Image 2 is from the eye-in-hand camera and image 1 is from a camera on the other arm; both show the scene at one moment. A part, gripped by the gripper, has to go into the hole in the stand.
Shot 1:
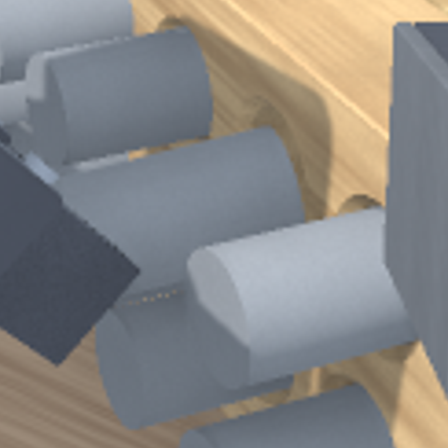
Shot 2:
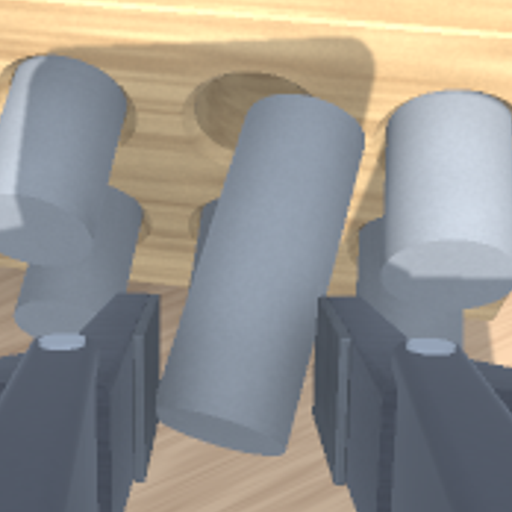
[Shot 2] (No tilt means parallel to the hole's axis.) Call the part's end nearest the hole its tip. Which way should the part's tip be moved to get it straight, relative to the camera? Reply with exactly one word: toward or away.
away
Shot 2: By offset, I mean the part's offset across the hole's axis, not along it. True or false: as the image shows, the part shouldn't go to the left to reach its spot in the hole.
False
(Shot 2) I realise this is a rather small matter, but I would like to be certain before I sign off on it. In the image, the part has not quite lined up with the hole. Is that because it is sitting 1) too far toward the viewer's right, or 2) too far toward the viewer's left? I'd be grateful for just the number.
1
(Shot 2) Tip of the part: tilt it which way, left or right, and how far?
8° to the left
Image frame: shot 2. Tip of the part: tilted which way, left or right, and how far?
8° to the right
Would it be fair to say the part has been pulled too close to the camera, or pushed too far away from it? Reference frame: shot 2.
pulled
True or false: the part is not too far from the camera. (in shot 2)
True
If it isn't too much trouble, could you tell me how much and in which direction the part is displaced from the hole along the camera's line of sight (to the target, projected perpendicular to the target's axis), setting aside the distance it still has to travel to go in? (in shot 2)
2.6 mm toward the camera
